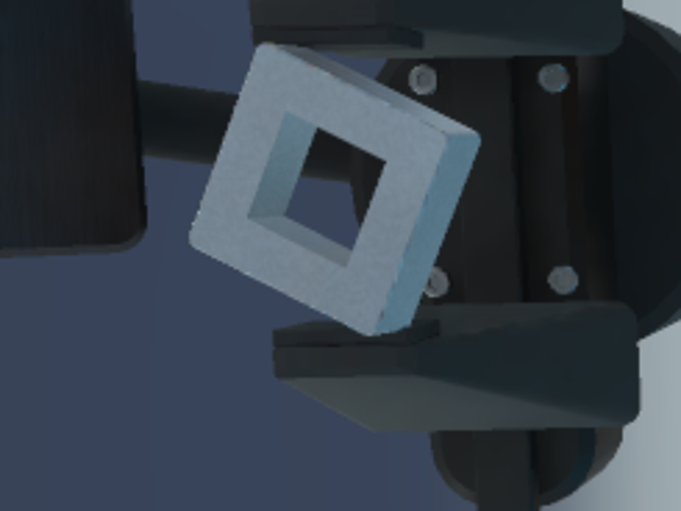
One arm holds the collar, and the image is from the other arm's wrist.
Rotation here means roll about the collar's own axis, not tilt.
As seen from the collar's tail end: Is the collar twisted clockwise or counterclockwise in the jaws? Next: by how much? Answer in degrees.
Counterclockwise, 26.0 degrees
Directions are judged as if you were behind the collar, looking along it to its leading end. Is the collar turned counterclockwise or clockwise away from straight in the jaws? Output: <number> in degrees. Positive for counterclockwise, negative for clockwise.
+26.0
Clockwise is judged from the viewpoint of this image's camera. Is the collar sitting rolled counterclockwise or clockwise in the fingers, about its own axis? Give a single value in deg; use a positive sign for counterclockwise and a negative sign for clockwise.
-26.0
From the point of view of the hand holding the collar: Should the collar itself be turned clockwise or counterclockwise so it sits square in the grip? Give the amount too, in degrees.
Clockwise, 26.0 degrees
